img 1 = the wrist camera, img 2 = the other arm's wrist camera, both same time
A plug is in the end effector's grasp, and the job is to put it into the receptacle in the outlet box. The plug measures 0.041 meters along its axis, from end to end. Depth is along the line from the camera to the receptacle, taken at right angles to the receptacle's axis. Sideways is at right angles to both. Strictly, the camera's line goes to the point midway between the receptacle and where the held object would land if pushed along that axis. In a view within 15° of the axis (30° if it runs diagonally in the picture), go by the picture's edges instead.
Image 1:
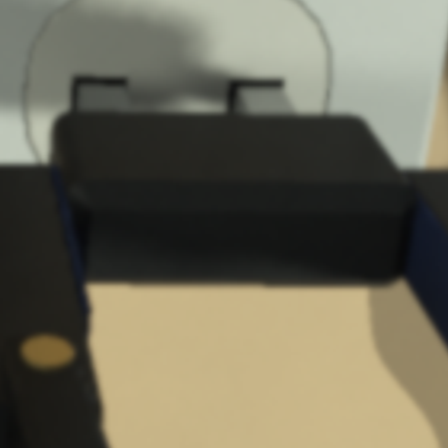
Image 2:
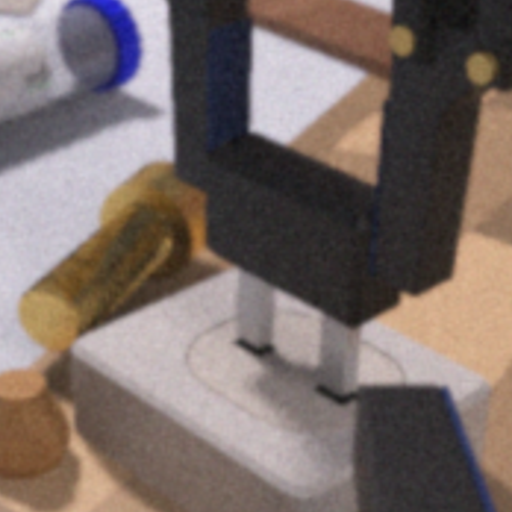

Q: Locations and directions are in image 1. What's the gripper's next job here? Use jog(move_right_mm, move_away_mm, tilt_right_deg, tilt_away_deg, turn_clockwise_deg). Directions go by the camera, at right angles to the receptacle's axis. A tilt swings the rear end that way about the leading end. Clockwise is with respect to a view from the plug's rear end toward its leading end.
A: jog(0.0, 0.1, 0, 0, 0)
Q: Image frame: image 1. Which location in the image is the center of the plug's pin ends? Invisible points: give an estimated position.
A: x=178, y=98
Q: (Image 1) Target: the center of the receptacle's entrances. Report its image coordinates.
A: x=176, y=95
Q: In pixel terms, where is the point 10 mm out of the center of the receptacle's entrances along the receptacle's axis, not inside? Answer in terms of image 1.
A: x=190, y=125
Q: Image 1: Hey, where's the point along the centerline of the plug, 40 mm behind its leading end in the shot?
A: x=241, y=241
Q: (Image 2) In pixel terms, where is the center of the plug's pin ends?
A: x=294, y=362
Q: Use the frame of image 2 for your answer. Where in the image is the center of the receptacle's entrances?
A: x=294, y=368
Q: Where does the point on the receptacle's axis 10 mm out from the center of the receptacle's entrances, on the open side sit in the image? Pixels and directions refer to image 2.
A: x=297, y=323
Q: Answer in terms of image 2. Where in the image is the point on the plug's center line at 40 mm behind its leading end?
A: x=305, y=174
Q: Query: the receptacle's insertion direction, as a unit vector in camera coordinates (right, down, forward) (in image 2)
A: [0.00, 0.85, 0.52]
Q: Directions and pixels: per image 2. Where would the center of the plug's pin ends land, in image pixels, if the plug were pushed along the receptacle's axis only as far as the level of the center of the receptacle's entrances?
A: x=294, y=368
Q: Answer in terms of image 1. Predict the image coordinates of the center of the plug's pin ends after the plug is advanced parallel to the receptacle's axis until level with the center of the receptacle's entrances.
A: x=176, y=94
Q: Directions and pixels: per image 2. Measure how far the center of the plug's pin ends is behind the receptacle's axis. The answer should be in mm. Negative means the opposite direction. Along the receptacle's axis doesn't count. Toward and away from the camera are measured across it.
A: -0.1
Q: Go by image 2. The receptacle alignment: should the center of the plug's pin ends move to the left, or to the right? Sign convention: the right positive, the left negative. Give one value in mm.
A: 0.1
